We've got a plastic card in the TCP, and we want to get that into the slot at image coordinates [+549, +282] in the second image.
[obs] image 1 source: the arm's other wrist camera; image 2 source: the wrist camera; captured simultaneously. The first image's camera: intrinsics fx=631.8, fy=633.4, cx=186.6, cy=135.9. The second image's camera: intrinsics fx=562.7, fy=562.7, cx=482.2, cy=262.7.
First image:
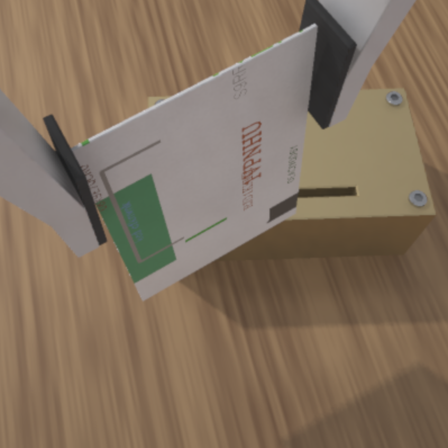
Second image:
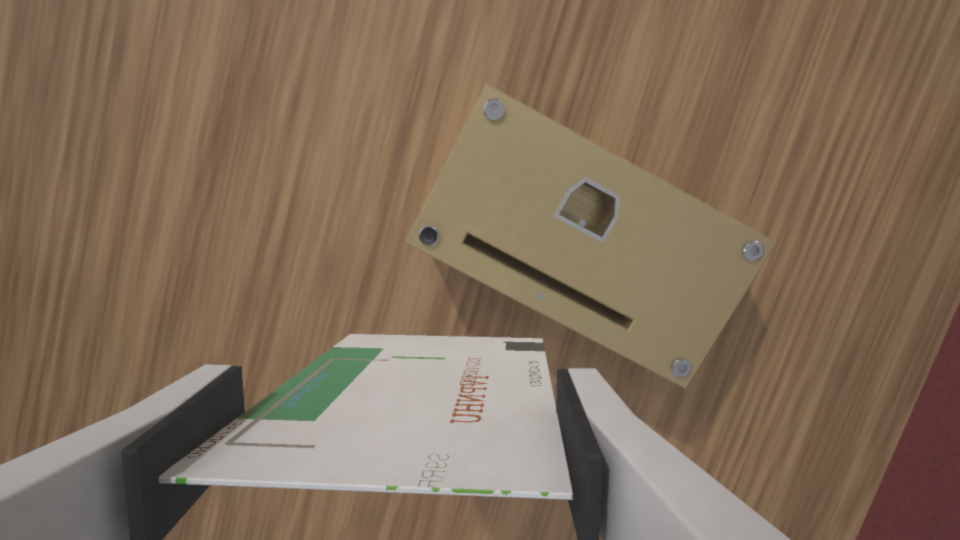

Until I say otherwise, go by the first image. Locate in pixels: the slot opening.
x=274, y=193
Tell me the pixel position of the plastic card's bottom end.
x=220, y=255
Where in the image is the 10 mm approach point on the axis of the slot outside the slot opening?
x=277, y=180
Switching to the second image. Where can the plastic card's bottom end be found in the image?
x=445, y=337
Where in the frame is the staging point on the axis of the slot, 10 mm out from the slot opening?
x=552, y=289
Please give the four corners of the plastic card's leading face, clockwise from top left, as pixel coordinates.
x=355, y=333, x=537, y=338, x=537, y=341, x=355, y=337
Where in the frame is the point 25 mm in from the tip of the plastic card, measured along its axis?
x=432, y=361
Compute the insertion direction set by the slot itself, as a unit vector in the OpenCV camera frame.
[0.01, -0.16, 0.99]
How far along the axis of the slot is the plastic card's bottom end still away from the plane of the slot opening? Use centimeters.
1.26 cm
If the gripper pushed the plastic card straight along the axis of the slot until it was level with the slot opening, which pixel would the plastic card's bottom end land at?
x=448, y=325
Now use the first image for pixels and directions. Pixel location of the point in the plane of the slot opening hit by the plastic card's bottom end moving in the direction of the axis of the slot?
x=219, y=268
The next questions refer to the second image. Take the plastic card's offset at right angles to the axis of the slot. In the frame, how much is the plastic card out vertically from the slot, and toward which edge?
13.3 mm, toward the bottom edge
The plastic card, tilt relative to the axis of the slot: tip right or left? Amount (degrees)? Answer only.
3.0° right
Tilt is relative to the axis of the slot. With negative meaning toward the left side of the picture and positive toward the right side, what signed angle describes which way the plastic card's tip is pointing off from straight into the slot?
+3.0°
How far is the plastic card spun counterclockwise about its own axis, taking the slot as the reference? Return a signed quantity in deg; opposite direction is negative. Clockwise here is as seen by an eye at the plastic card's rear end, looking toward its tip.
27.4
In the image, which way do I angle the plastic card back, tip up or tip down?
Tip up
